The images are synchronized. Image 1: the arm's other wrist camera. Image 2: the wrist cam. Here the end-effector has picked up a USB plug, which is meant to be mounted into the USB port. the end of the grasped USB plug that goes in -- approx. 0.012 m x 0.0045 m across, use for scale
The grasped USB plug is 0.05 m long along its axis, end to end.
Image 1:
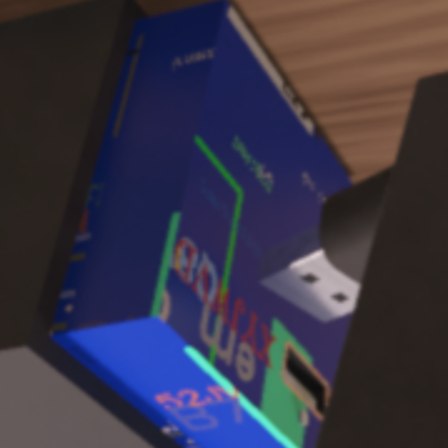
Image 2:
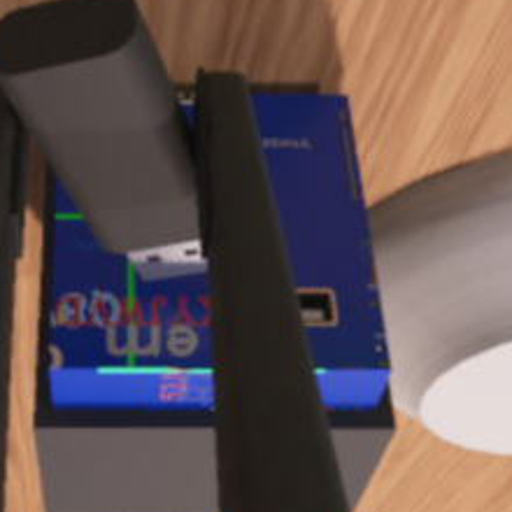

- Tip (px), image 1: (292, 287)
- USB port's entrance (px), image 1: (306, 382)
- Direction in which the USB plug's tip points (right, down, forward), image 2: [0.31, 0.59, 0.75]
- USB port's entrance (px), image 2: (289, 307)
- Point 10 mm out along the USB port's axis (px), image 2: (298, 271)
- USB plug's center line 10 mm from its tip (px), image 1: (353, 260)
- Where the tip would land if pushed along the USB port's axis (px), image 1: (256, 294)
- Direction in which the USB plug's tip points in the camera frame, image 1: [-0.81, 0.37, 0.46]
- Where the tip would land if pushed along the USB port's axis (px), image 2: (181, 279)
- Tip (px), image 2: (182, 261)
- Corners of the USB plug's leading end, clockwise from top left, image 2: (142, 255), (223, 241), (225, 268), (142, 282)
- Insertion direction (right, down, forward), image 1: [-0.95, 0.19, 0.25]
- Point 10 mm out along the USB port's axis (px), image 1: (375, 371)
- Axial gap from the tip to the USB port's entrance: 5.0 mm
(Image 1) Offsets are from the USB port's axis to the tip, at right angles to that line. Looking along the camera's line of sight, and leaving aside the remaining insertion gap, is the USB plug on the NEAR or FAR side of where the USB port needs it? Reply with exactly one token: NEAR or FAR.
NEAR
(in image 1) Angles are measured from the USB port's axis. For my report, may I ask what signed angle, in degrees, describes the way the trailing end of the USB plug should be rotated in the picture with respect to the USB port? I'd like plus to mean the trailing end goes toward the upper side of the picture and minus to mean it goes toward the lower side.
-10°
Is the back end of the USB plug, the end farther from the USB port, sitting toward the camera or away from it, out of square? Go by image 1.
Toward the camera
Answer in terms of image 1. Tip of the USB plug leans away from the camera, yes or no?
Yes
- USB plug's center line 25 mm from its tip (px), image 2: (130, 162)
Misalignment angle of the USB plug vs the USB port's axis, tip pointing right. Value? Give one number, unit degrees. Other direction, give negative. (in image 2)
18
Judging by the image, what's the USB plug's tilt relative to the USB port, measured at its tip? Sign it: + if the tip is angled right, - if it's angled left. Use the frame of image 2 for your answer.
18°
